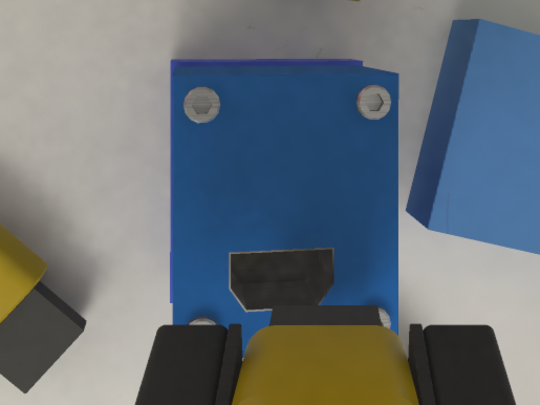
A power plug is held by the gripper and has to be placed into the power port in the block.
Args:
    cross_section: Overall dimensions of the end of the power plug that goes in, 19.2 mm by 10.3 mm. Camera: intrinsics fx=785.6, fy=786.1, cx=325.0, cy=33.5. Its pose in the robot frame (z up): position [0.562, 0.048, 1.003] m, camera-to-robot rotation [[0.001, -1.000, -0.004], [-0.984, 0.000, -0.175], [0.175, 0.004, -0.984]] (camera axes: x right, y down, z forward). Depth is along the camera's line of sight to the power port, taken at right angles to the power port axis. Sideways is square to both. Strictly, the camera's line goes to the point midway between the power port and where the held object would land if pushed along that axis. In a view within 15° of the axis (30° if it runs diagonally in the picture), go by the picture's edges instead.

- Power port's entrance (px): [282, 279]
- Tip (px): [325, 333]
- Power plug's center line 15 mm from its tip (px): [325, 367]
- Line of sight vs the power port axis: 19 degrees
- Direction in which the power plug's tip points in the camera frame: [0.00, 0.01, 1.00]
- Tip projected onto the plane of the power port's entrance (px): [317, 316]
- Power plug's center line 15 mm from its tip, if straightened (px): [341, 367]

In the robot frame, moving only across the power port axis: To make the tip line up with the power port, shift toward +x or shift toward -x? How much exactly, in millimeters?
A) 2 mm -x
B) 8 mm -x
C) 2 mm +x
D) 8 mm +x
D

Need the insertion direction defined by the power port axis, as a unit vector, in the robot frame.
[0.00, 0.00, -1.00]

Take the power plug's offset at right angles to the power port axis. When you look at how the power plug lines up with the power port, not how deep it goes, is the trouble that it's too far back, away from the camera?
Yes

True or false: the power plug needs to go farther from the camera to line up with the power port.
False

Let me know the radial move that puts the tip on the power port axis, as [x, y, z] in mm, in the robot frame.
[7.5, 6.9, 0.0]

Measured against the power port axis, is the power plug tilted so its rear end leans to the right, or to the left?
Left

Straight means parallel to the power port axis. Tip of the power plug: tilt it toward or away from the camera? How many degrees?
Toward, 5°

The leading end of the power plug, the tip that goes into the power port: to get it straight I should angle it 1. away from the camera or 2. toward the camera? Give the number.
2

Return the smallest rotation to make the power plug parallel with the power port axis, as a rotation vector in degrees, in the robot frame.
[10, -1, 0]
